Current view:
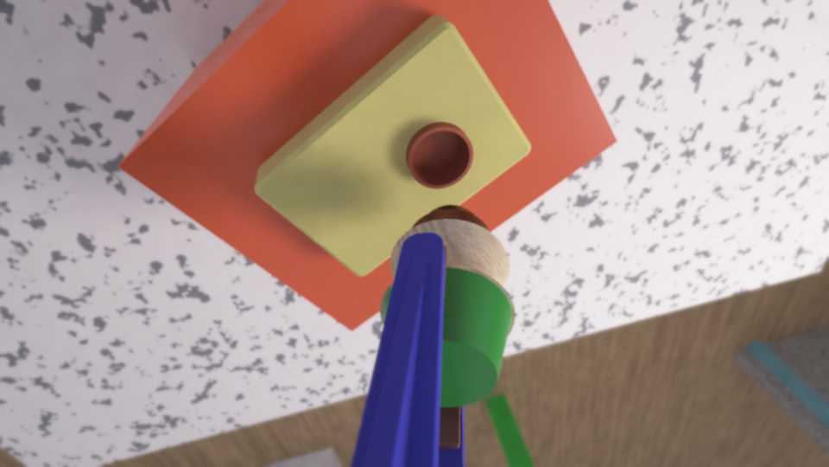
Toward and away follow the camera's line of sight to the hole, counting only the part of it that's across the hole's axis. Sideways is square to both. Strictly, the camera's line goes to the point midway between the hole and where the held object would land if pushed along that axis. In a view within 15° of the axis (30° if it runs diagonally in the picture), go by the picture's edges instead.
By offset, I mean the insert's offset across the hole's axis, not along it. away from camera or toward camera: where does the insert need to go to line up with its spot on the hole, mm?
toward camera, 16.5 mm

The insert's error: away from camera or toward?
Away from the camera.

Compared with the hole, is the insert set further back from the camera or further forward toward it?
Further back

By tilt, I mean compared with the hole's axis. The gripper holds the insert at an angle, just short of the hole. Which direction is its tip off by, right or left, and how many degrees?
Right, 16 degrees

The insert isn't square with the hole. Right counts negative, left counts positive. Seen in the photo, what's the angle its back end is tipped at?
16°
